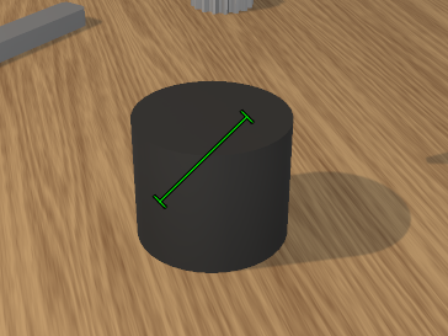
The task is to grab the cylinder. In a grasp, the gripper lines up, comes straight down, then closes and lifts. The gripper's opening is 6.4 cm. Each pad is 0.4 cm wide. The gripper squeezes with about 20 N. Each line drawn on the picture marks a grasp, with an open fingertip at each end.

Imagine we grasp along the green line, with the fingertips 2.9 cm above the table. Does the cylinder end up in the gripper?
Yes
